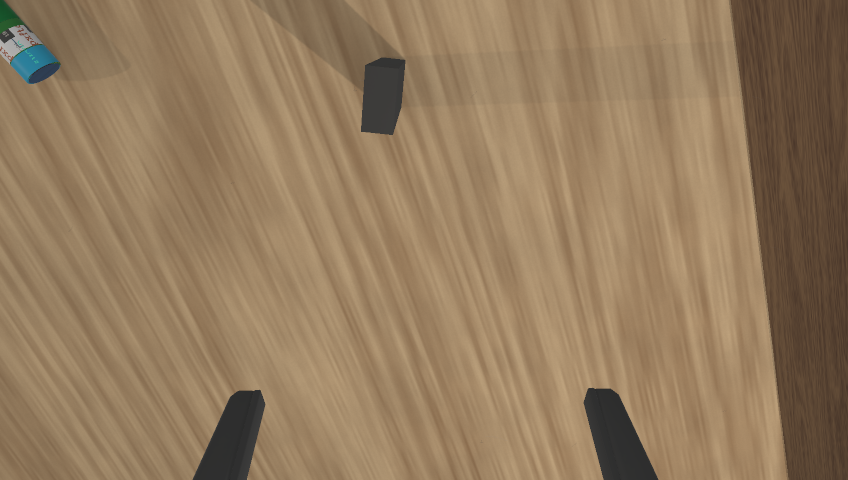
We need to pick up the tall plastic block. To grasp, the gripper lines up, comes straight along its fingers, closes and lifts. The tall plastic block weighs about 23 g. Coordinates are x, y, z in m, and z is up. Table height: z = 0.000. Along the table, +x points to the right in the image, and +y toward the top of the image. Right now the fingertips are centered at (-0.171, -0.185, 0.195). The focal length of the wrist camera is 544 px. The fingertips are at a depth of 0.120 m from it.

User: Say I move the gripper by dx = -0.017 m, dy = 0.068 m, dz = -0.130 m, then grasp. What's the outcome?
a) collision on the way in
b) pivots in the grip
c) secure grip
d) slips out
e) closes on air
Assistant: c

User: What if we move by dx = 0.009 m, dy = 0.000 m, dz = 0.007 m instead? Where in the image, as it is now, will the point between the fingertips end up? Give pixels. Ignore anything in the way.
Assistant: (466, 414)

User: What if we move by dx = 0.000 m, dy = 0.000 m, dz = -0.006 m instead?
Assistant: (424, 379)

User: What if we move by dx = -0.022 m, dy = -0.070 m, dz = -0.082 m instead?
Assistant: (368, 415)
